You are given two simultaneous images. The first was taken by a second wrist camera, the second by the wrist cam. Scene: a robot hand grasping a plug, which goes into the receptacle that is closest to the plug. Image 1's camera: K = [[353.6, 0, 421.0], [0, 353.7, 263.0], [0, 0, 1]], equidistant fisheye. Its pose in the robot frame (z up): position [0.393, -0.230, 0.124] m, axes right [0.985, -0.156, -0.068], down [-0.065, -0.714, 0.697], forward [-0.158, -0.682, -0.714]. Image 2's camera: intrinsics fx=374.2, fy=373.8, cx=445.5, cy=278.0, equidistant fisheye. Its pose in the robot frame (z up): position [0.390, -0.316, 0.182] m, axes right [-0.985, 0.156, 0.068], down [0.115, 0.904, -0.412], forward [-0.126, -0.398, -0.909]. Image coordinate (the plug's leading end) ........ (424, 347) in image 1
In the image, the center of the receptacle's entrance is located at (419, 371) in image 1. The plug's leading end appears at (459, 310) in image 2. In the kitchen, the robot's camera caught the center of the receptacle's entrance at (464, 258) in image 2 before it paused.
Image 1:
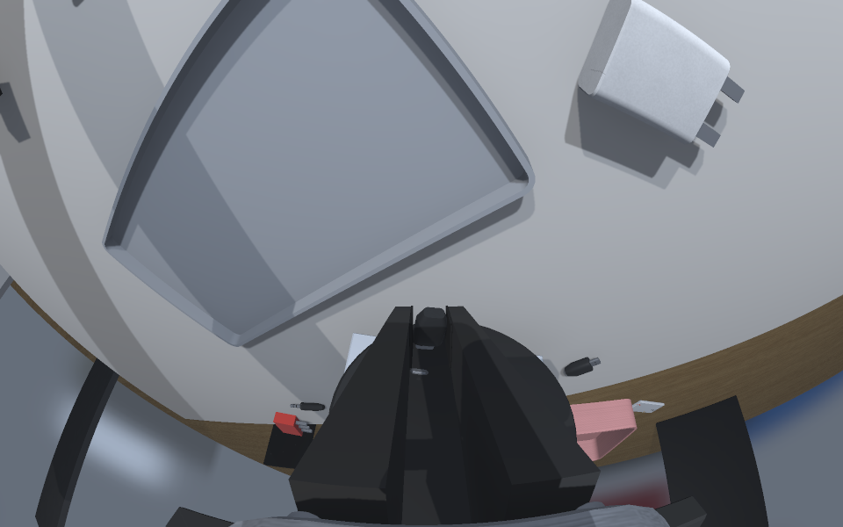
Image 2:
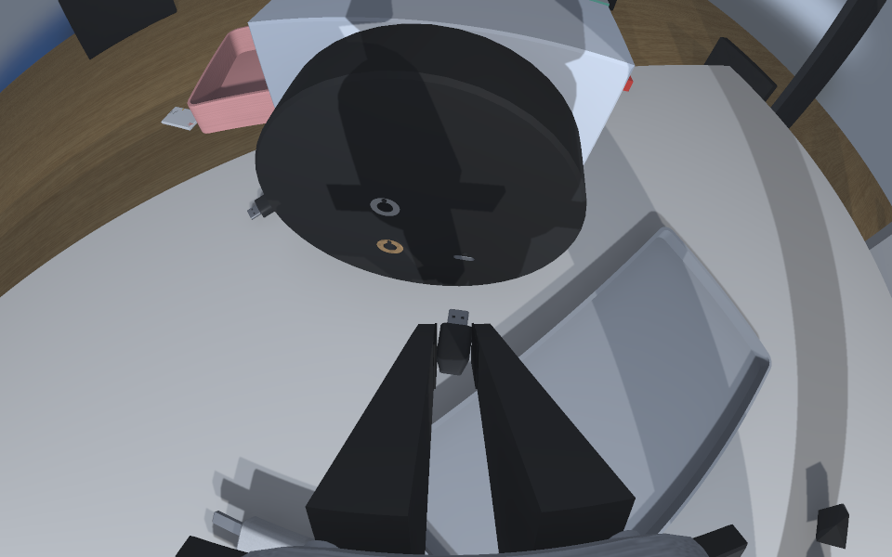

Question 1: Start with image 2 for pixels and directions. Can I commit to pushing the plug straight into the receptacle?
No. Twist the plug 4 deg clockwise, as seen from its back end. Shift the plug 0.9 mm left. Then push it straight in.
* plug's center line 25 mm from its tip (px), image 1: (433, 314)
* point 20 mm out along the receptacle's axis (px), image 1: (425, 352)
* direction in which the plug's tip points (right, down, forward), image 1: [-0.14, 0.70, 0.70]
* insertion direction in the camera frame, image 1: [-0.14, 0.70, 0.70]
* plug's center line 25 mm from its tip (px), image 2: (450, 370)
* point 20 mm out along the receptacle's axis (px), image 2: (458, 300)
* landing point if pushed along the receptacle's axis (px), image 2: (466, 258)
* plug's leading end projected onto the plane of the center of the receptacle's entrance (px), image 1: (417, 371)
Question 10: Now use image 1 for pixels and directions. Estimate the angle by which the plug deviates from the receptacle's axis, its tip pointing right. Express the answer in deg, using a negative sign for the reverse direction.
0
